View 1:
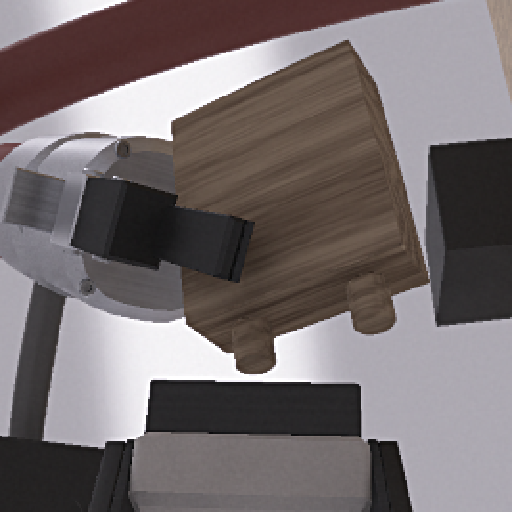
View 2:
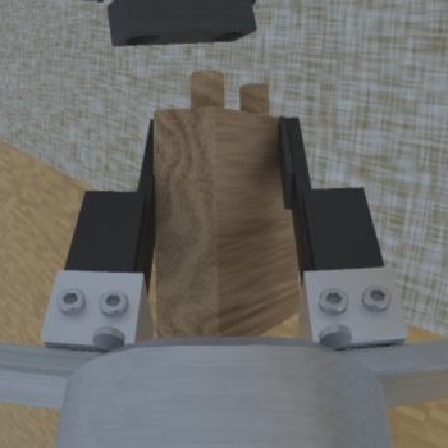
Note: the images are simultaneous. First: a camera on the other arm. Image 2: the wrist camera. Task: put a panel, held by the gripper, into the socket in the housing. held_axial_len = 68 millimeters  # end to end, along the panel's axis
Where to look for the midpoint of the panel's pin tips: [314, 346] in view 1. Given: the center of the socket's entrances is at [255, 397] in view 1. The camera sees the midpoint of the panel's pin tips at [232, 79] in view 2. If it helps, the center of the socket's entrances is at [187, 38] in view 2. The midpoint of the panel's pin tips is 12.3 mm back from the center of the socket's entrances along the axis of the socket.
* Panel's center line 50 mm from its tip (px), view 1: [282, 156]
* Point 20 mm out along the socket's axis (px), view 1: [259, 311]
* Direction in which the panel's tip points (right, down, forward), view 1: [0.11, 0.89, -0.44]
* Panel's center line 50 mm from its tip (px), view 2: [235, 265]
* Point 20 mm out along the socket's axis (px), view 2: [200, 112]
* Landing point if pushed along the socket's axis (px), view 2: [224, 35]
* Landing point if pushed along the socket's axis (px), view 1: [314, 401]
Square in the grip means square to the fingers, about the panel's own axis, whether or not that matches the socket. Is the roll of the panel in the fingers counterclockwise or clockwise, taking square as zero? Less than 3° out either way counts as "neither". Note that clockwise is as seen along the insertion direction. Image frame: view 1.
Counterclockwise
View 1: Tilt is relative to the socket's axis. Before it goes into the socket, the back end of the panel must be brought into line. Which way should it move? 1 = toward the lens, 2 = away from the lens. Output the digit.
2
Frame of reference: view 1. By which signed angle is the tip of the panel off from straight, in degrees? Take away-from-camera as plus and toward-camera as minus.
+5°
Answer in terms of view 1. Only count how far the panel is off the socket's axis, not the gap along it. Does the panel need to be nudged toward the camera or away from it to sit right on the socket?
Toward it
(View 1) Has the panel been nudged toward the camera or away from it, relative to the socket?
Away from it
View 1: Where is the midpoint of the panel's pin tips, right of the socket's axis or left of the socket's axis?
Right
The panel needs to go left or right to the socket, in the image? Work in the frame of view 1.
Left
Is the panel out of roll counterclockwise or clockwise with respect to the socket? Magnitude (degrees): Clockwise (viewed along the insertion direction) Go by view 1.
Clockwise, 27°
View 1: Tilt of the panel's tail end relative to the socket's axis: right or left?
Left
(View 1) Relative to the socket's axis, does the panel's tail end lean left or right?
Left
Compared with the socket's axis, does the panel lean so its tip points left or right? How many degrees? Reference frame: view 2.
Right, 10°
